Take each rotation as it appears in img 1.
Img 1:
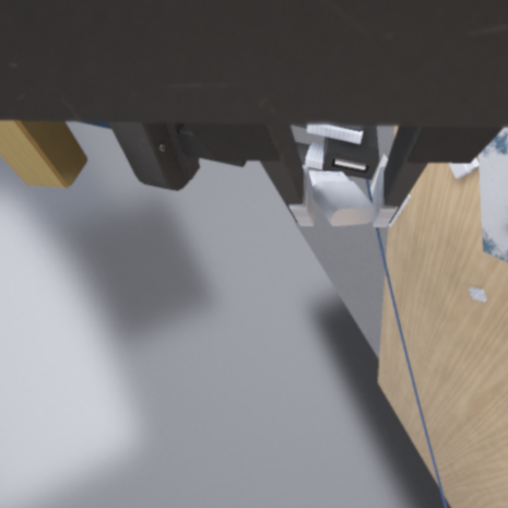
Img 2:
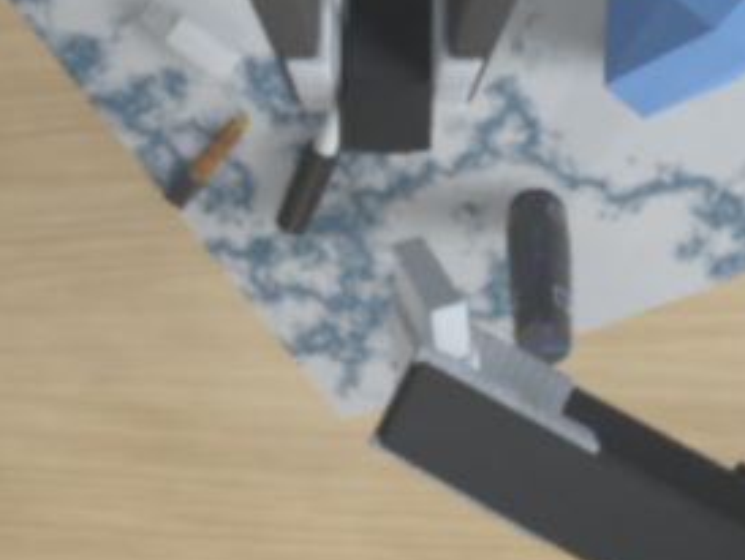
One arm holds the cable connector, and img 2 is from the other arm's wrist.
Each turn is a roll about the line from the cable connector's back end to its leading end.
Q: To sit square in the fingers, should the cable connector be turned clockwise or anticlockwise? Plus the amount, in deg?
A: anticlockwise, 21 degrees
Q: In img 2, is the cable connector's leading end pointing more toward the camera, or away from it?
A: toward
